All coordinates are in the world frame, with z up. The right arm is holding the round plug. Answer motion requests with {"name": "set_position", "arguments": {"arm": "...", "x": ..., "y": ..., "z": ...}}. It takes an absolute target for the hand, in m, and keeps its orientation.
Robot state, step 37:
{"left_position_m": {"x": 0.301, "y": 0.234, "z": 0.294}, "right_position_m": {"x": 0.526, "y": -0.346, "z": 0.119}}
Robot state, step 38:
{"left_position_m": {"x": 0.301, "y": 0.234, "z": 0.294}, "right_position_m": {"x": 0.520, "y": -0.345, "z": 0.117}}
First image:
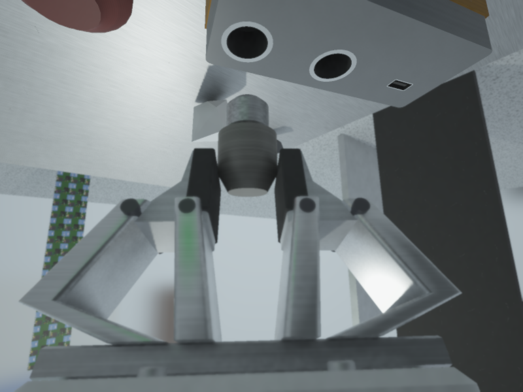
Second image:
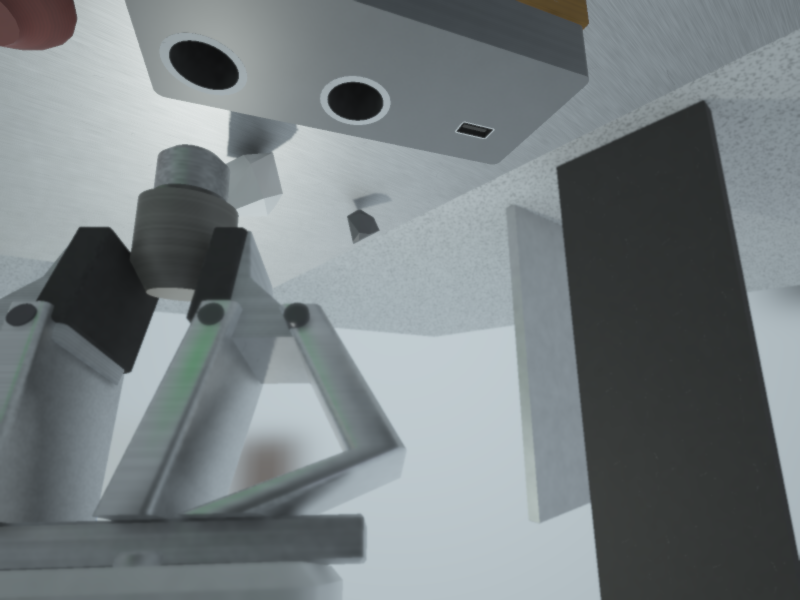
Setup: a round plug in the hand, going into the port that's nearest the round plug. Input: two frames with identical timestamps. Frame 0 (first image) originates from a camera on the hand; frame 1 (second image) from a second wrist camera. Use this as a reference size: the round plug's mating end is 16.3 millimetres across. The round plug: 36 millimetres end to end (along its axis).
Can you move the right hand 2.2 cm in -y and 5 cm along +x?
{"name": "set_position", "arguments": {"arm": "right", "x": 0.570, "y": -0.367, "z": 0.117}}
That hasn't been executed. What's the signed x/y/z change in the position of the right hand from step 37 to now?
{"x": -0.006, "y": 0.001, "z": -0.002}
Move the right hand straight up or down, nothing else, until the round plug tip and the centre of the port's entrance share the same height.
{"name": "set_position", "arguments": {"arm": "right", "x": 0.520, "y": -0.345, "z": 0.090}}
